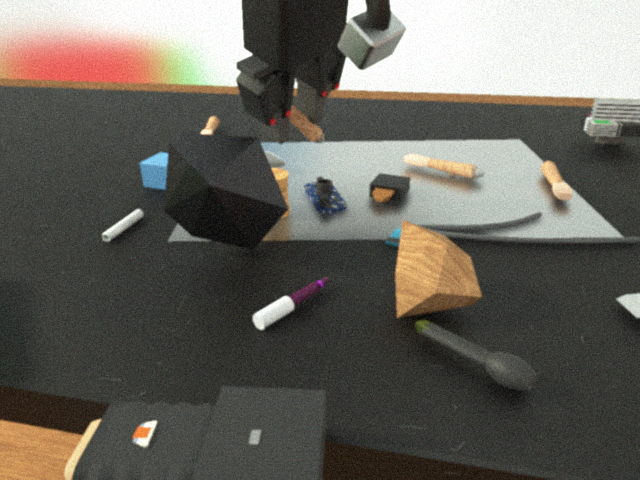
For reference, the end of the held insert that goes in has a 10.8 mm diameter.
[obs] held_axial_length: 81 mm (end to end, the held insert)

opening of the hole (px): (324, 181)
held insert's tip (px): (321, 140)
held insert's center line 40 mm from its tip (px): (293, 114)
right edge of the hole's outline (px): (330, 181)
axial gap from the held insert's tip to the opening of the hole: 37.4 mm
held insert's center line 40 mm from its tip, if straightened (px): (321, 92)
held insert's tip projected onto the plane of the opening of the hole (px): (322, 182)
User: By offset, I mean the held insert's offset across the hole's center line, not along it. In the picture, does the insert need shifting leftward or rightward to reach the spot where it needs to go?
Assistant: It needs shifting rightward.
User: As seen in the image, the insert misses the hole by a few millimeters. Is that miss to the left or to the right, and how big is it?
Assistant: To the left, 1.6 mm
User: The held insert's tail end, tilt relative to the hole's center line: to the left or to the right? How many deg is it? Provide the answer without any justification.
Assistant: left, 34°
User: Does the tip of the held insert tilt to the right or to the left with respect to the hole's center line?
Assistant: right
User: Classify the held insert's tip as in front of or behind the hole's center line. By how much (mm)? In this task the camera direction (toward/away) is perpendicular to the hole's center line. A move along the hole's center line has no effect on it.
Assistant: Can't tell exactly from this view: somewhere between 7.0 mm in front and 4.0 mm behind. I'd look again from closer, or from another side.
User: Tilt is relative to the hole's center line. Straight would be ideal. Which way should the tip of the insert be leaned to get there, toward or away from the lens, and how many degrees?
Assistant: Toward the lens, 34°
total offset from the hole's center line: 2.6 mm
